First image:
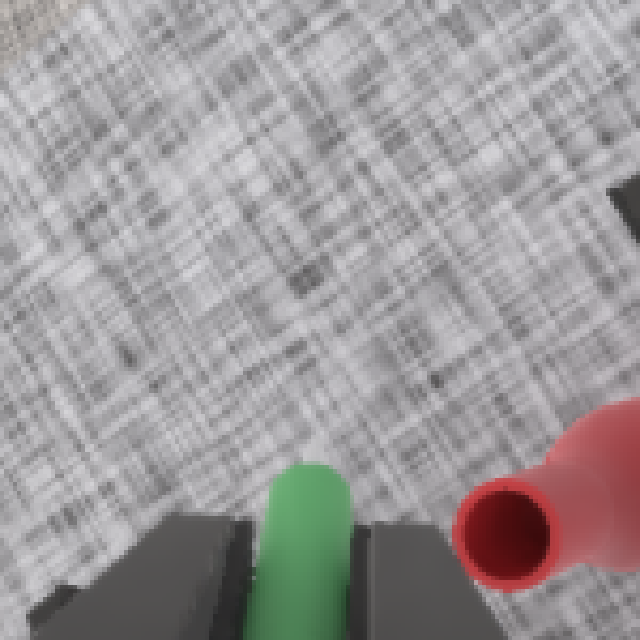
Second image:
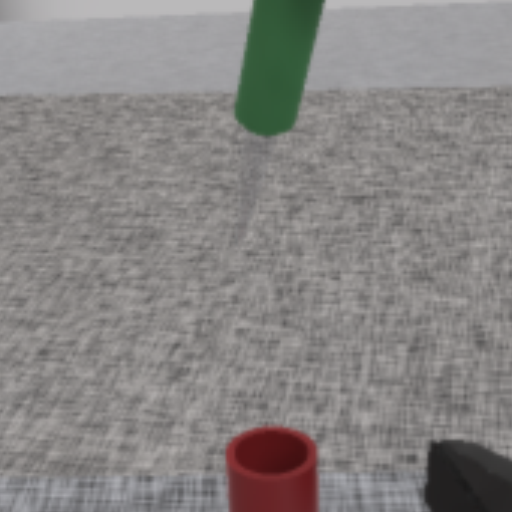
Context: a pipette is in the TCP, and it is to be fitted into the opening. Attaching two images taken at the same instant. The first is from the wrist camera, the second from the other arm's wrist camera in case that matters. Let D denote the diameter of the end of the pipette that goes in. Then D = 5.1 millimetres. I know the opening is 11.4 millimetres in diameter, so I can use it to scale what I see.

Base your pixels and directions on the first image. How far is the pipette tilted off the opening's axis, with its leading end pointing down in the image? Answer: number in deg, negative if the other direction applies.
-16
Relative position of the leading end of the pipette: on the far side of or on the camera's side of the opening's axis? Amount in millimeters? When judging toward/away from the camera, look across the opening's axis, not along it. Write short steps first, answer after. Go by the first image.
The first image: leading end at (317, 438), opening at (506, 535)
The second image: leading end at (238, 244), opening at (271, 452)
Let g be the gap along the axis, d the offset away from the first image's camera, and s the offset downward in the first image
s ≈ -17.2 mm
In the first image it looks 15.9 mm out along the axis: 0.33 g + 0.94 d + 0.1 s = 15.9
In the second image it looks 32.6 mm out along the axis: 0.81 g + 0.17 d - 0.55 s = 32.6
Solving: g = 26.6 mm, d = 9.4 mm
Answer: Far side, 9.4 mm
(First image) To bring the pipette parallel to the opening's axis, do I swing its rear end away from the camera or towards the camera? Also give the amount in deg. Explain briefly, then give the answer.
Leading end at (317, 438)
50 mm back along its center line: (300, 584)
If it were straight, that would be at (101, 480)
The difference has a component of 142.1 px towards the camera
At about 9.78 px/mm, that's 142.1 / 9.78 = 14.5 mm
Its rear end leans asin(14.5 / 50) = 17° that way, so its leading end points away from the camera
Answer: Away, 17°
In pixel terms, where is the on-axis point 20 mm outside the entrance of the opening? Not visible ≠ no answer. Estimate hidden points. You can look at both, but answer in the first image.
(452, 556)
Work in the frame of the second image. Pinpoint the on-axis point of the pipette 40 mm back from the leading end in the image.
(285, 18)
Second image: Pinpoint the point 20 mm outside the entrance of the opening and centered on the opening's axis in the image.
(266, 337)
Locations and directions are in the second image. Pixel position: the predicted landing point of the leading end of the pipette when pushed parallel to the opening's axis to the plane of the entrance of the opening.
(245, 387)
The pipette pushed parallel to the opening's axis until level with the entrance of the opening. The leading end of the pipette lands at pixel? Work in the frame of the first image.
(400, 422)
